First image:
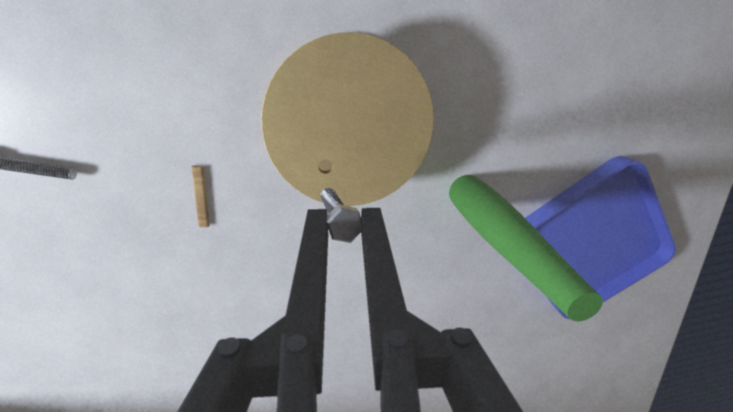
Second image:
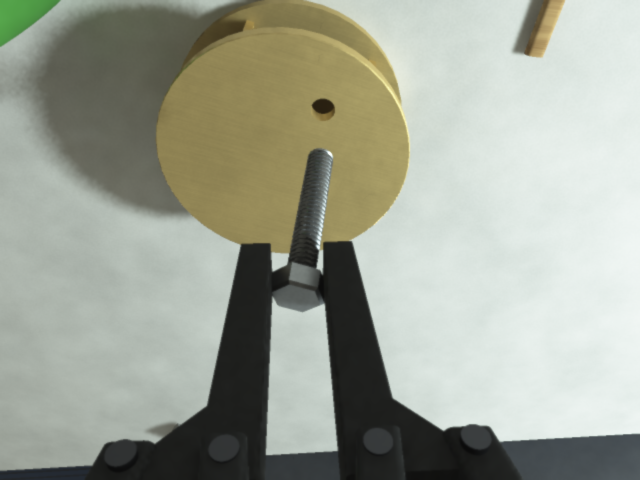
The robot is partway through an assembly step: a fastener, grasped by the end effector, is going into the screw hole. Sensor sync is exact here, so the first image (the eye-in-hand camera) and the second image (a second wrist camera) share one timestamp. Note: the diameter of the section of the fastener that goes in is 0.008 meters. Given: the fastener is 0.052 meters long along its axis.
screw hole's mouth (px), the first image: [325, 166]
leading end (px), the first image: [328, 195]
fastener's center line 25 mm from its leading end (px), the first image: [335, 207]
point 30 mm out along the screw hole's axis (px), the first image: [327, 185]
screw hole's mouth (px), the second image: [322, 109]
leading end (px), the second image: [320, 157]
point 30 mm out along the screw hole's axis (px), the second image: [321, 153]
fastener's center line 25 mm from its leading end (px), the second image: [310, 217]
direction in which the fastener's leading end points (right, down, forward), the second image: [0.11, -0.78, 0.62]
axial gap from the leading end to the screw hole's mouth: 37 mm
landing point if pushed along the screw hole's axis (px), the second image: [322, 103]
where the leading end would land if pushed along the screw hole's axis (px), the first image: [325, 170]
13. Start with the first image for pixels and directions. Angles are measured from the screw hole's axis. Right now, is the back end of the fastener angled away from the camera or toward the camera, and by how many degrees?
Toward the camera, 10 degrees
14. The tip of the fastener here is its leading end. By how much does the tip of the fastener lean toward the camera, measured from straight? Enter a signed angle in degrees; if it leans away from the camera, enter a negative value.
-10°
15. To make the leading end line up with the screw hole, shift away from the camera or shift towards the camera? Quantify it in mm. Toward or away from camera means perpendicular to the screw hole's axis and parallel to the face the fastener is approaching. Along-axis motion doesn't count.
3 mm towards
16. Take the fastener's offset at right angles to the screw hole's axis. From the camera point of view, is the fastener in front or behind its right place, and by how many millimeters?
Behind, 3 mm
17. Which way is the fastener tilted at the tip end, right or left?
Left
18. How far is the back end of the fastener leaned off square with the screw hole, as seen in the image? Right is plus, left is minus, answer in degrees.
6°
